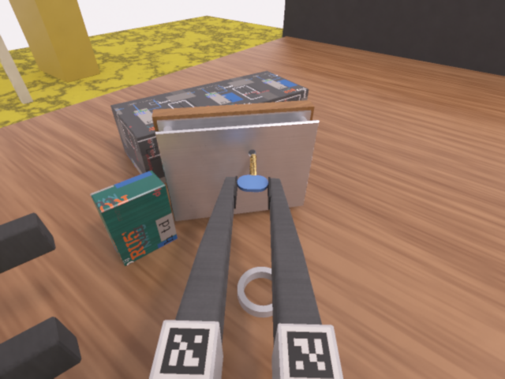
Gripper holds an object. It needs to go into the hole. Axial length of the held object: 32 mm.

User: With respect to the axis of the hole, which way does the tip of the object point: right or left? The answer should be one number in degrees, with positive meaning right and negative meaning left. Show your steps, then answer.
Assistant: Tip at (253, 156)
30 mm back along its center line: (252, 188)
If it were straight, that would be at (264, 186)
The difference has a component of 11.5 px left
At about 1.84 px/mm, that's 11.5 / 1.84 = 6.2 mm
Its back end leans asin(6.2 / 30) = 12° that way, so its tip points right
Answer: 12
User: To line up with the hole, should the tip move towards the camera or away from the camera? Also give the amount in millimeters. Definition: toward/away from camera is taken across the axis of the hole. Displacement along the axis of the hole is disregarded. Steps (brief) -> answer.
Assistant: Tip at (253, 156), hole at (252, 152)
Gap along the axis ≈ 1.7 mm
Pushed straight in, it lands at (252, 155)
Its miss has a component of 2.3 px away from the camera
Scale that way ≈ 1.32 px/mm
Offset = 2.3 / 1.32 = 1.7 mm
Answer: Towards, 1.7 mm
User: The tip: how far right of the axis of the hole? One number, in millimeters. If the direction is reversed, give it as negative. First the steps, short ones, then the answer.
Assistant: Tip at (253, 156), hole at (252, 152)
Gap along the axis ≈ 1.7 mm
Pushed straight in, it lands at (252, 155)
Its miss has a component of 0.0 px right
Scale that way ≈ 1.6 px/mm
Offset = 0.0 / 1.6 = 0.0 mm
Answer: 0.0
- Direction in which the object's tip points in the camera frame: [0.02, -0.66, 0.75]
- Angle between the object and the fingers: 0°
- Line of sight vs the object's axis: 35°
